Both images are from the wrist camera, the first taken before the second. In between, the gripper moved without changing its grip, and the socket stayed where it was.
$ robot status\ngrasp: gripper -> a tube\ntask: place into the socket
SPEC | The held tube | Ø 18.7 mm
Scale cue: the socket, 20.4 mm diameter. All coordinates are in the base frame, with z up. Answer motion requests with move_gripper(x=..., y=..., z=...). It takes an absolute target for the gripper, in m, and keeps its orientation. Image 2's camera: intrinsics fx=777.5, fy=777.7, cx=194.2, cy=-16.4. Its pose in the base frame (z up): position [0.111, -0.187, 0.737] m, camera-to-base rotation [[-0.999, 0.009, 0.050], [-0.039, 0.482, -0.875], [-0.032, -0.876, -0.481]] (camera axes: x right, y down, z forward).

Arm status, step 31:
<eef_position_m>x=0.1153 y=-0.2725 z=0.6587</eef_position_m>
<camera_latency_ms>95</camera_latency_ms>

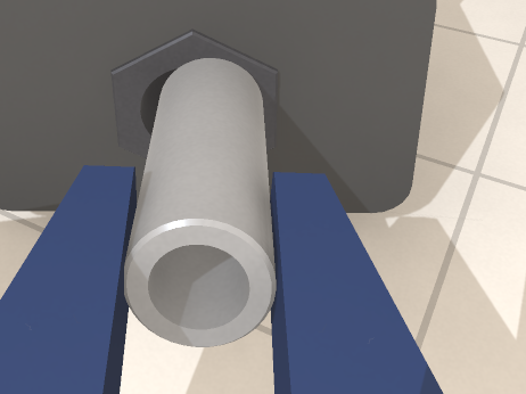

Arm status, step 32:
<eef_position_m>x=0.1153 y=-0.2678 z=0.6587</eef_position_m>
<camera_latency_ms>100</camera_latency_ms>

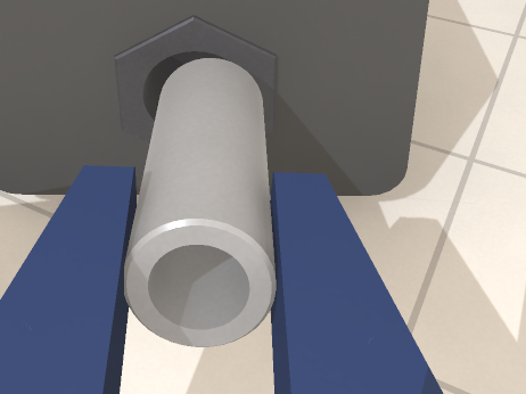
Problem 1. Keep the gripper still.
move_gripper(x=0.1153, y=-0.2678, z=0.6587)

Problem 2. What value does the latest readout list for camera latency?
100 ms

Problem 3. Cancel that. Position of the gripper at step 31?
x=0.1153 y=-0.2725 z=0.6587
